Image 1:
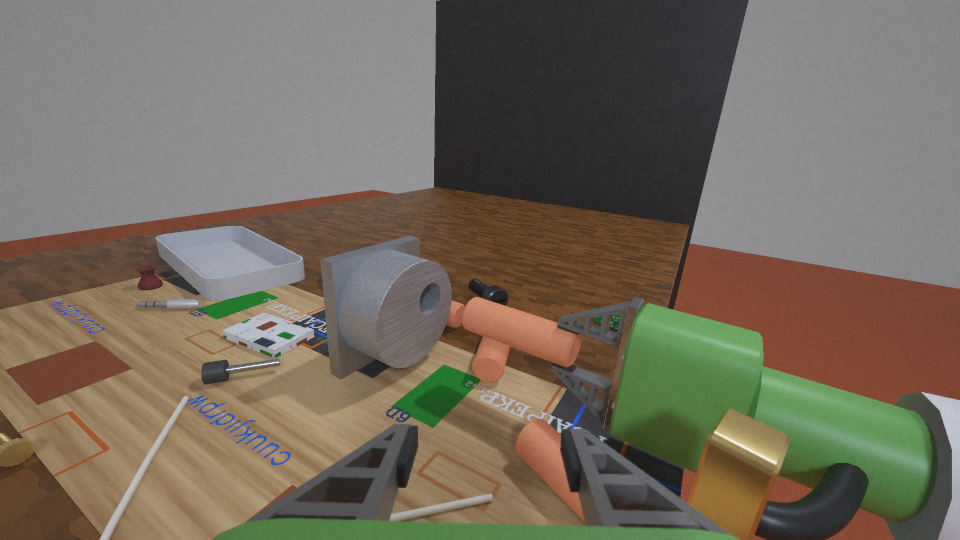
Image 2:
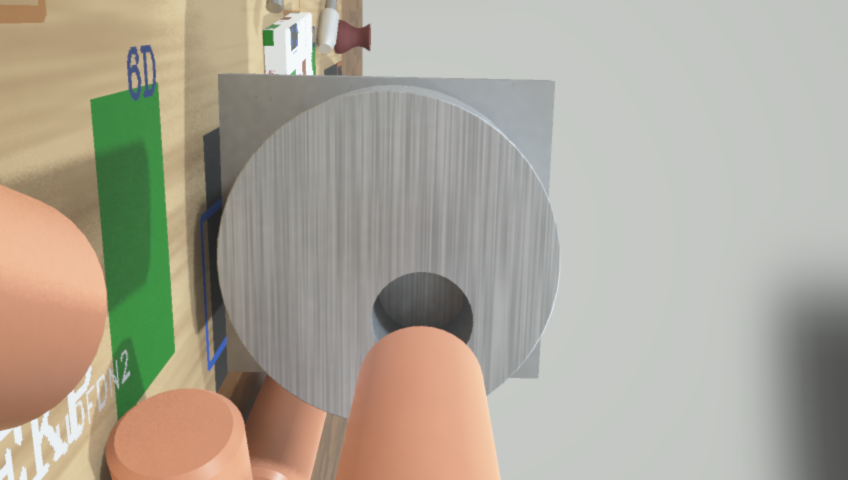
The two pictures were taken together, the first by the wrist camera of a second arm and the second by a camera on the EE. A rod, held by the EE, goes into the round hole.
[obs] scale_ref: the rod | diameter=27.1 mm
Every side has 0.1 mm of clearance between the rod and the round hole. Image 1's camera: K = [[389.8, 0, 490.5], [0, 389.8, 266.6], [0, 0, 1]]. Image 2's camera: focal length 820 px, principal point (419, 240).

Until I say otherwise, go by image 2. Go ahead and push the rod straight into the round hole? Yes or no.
Yes. It's lined up and straight, so push it straight in.
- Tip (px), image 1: (470, 312)
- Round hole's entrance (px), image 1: (430, 298)
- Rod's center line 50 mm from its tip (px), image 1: (526, 332)
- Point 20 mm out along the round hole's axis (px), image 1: (449, 305)
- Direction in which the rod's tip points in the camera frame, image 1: [-0.84, -0.23, 0.49]
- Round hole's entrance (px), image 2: (421, 321)
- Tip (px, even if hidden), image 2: (420, 382)
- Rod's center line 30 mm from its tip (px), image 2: (419, 446)
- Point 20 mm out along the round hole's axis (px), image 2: (421, 347)
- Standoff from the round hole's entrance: 41.4 mm
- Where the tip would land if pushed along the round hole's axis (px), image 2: (421, 321)
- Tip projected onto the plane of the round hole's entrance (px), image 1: (430, 298)

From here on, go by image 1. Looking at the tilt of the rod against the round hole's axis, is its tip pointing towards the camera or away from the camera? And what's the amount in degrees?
0°
